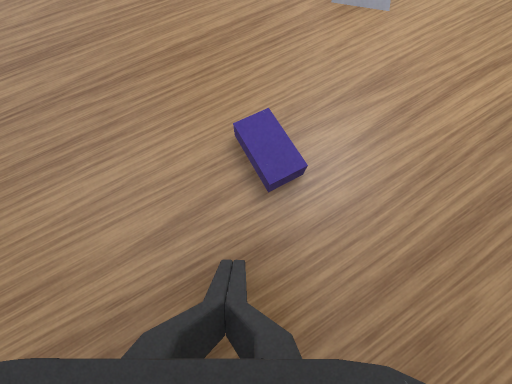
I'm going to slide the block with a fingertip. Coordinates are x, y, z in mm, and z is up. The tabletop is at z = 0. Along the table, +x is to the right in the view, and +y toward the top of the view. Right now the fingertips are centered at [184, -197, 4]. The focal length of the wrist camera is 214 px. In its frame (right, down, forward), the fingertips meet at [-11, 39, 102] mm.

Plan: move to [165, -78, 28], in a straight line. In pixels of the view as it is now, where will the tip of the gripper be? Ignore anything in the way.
[203, 46]

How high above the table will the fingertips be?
28 mm

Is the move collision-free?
Yes.
